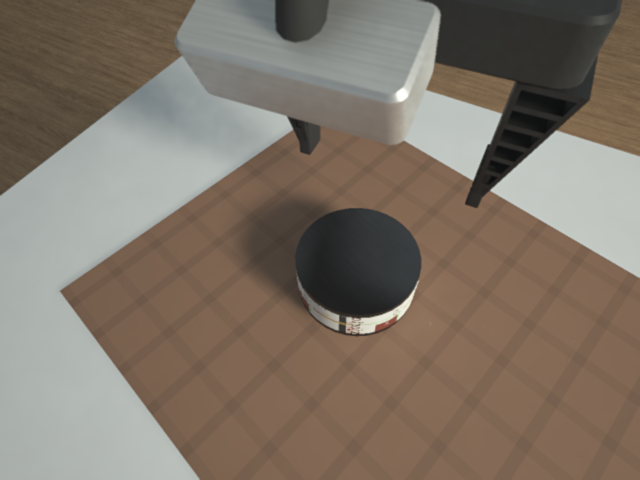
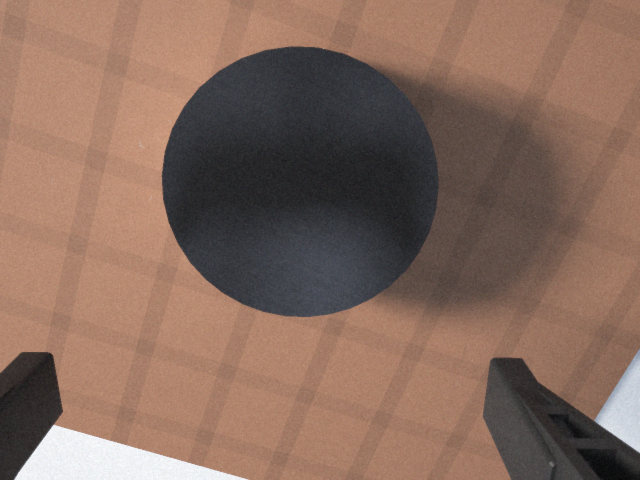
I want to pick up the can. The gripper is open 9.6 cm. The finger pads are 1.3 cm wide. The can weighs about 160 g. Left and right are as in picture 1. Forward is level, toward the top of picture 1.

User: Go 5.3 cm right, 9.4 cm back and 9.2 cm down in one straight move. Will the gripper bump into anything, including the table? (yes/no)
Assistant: yes
